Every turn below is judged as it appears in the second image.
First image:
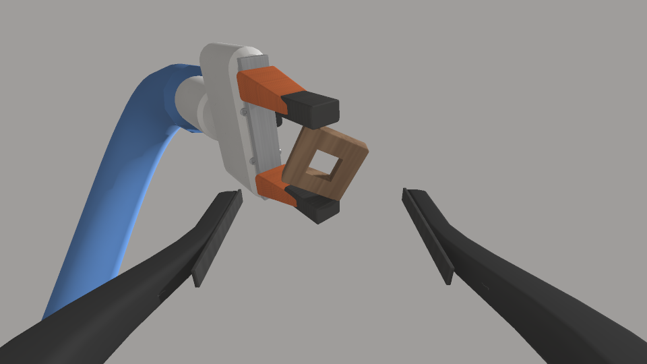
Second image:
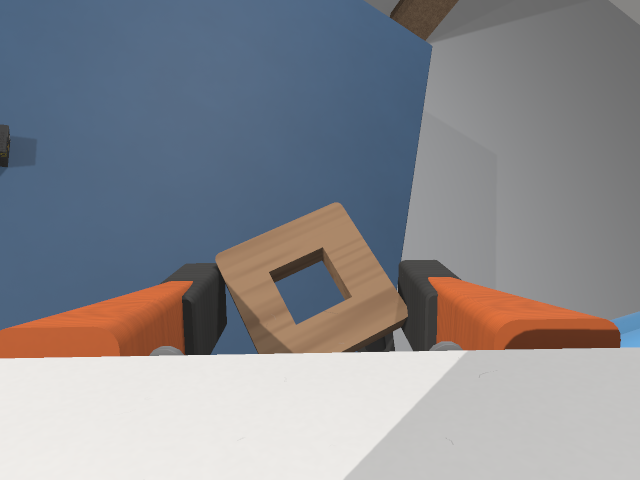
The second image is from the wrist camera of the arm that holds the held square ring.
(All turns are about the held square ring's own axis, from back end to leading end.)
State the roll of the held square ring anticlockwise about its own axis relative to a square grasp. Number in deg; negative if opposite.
27
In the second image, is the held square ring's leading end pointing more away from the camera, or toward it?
Away
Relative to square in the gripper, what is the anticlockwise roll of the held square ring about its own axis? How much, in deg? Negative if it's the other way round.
27
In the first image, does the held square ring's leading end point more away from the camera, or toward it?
Toward
